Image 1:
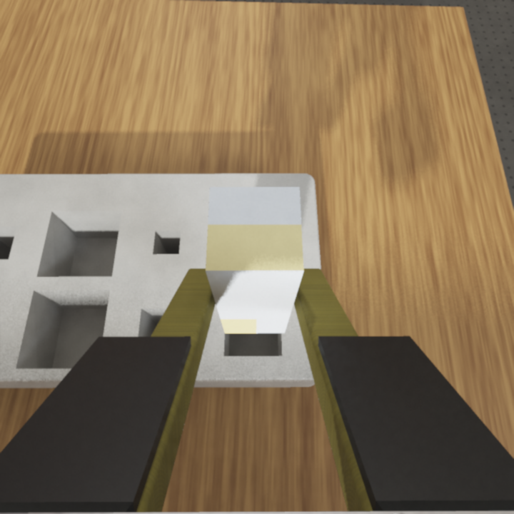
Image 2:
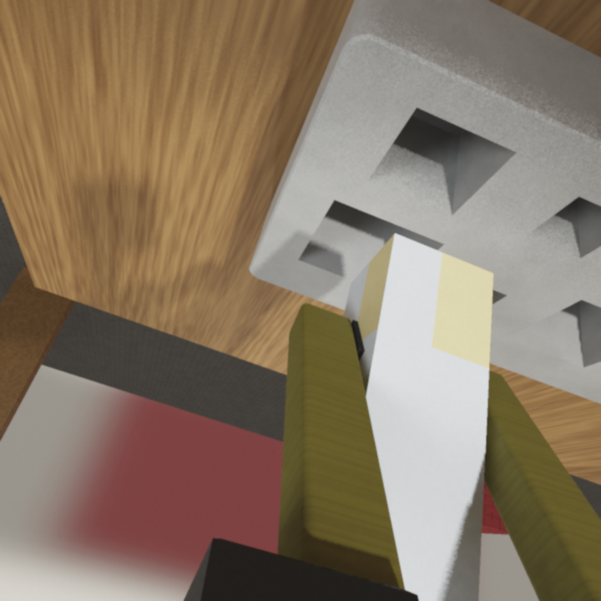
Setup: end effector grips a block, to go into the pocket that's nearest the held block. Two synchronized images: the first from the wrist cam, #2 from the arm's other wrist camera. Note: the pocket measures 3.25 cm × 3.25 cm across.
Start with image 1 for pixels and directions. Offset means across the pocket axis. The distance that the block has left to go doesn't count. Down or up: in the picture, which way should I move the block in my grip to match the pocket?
down

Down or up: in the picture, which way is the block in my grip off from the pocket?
up

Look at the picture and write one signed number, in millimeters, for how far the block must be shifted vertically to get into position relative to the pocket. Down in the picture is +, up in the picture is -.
+1 mm

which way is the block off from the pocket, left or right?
right

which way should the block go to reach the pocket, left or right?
left
